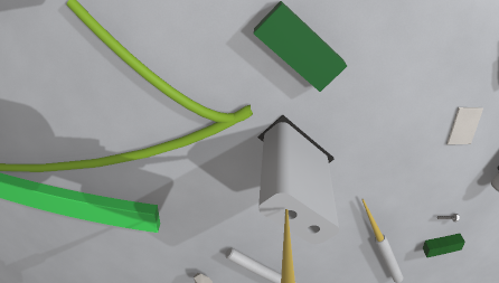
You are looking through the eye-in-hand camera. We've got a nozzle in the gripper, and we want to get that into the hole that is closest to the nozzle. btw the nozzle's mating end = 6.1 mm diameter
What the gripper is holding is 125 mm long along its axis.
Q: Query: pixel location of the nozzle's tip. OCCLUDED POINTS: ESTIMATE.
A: (286, 209)

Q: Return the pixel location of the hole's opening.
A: (290, 214)

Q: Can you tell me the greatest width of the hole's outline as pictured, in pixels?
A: 14 px

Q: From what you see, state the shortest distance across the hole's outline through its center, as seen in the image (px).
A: 9 px

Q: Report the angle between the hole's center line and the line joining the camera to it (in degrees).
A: 49 degrees

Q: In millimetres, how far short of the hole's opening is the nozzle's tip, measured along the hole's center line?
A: 2 mm

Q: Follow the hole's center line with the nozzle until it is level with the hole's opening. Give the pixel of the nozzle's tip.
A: (286, 207)

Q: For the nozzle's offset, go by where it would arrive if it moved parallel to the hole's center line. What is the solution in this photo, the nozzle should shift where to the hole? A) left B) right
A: B

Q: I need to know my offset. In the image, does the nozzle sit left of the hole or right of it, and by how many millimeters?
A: Left of it, 2 mm

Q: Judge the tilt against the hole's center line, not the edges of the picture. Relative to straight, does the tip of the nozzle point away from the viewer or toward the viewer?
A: away

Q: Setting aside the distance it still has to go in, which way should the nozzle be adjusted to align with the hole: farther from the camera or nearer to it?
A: Farther
